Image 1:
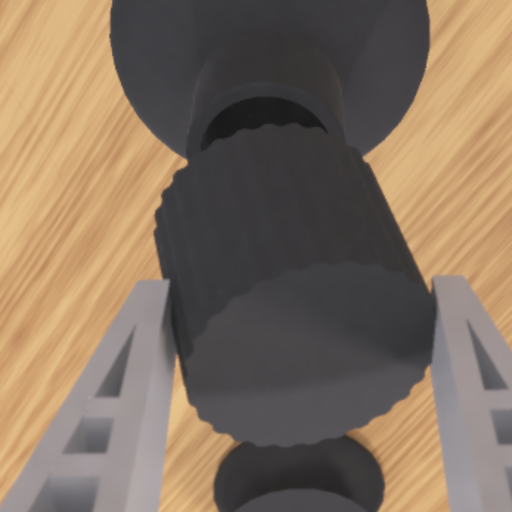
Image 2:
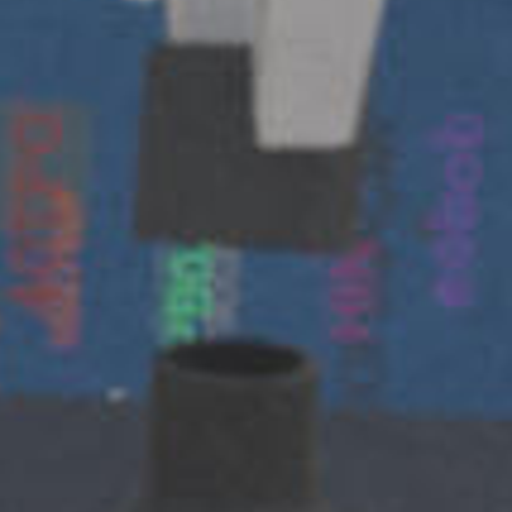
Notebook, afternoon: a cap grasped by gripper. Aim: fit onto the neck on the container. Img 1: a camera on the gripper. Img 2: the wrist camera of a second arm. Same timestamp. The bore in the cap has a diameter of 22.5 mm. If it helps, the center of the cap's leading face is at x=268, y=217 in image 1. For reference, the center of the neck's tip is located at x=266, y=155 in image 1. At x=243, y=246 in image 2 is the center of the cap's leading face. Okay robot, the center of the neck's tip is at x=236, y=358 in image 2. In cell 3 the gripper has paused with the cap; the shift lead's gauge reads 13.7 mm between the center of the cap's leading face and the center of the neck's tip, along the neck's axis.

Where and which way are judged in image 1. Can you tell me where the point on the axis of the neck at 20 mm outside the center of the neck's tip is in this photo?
x=263, y=246
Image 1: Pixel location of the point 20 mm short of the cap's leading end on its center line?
x=308, y=339
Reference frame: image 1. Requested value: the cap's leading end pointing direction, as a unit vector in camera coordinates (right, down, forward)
[-0.26, -0.62, 0.74]
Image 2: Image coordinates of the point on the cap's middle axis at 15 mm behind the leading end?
x=253, y=121
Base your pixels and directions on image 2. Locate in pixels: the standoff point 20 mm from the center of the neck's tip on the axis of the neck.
x=243, y=195
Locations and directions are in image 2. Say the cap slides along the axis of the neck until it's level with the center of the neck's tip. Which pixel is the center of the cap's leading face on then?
x=238, y=357
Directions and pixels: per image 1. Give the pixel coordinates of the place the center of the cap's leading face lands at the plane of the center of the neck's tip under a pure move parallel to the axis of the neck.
x=270, y=157
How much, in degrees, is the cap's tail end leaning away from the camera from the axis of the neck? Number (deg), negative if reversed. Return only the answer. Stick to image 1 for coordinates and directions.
6
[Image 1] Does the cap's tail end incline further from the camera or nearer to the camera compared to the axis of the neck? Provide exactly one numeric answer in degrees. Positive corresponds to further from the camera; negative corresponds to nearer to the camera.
6
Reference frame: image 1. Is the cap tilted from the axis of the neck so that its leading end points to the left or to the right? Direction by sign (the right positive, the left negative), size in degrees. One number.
-13
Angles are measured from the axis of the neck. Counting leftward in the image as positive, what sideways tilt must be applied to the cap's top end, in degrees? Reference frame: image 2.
2°
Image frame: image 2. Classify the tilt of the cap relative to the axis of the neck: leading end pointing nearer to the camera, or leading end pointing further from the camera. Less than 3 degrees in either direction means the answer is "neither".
nearer
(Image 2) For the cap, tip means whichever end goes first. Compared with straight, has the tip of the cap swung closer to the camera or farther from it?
closer
